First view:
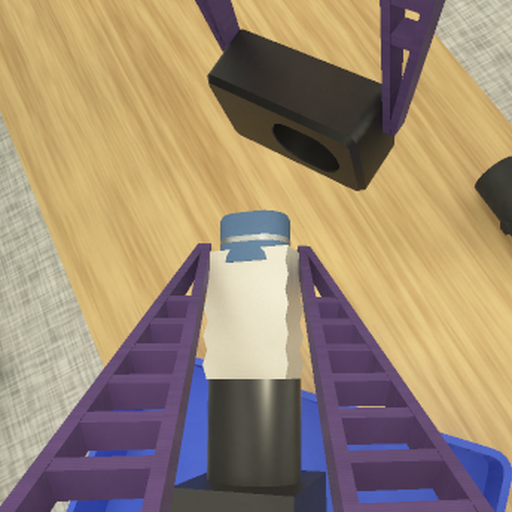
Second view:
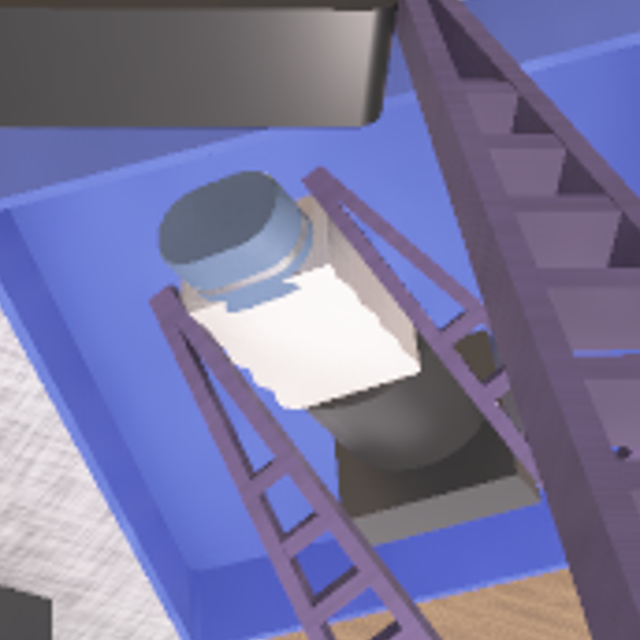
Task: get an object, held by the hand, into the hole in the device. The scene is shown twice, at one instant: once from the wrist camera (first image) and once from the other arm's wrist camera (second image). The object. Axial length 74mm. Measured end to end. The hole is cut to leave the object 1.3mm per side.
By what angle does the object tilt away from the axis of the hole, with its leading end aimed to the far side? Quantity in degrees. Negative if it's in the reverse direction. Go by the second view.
-11
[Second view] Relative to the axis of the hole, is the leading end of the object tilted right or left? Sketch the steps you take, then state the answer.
Leading end at [215, 216]
50 mm back along its center line: [381, 388]
If it were straight, that would be at [206, 458]
The difference has a component of 172.7 px right
At about 6.63 px/mm, that's 172.7 / 6.63 = 26.0 mm
Its tail end leans asin(26.0 / 50) = 31° that way, so its leading end points left
Answer: left
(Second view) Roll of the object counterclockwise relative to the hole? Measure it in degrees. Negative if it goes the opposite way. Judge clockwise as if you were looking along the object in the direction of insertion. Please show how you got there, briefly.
Across its leading end, its midline runs from [158, 238] to [275, 193]
Matched to the hole, that would run from [158, 240] to [275, 191]
So it's rolled about 3° counterclockwise
Answer: +3
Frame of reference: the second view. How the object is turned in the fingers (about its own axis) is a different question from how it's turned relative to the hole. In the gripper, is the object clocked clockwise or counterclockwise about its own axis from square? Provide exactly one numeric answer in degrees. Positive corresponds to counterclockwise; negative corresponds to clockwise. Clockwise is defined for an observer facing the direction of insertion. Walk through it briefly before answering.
Across its leading end, its midline runs from [158, 238] to [275, 193]
Square in the fingers, that would run from [162, 258] to [269, 174]
So it's rolled about 23° counterclockwise
Answer: +23
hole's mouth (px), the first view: [305, 149]
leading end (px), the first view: [255, 218]
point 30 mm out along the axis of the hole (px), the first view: [240, 245]
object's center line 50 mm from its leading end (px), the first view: [253, 422]
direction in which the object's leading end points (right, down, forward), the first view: [-0.01, -0.99, 0.12]
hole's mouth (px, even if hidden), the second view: [223, 65]
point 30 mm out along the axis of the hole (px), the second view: [216, 254]
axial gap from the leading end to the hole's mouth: 22.5 mm
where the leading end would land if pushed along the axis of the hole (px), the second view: [221, 70]
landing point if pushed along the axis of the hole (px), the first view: [303, 146]
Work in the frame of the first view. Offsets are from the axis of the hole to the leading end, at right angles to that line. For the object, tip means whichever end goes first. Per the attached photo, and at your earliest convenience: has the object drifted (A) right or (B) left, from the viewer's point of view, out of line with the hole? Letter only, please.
B
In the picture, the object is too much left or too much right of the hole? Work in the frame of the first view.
Too much left
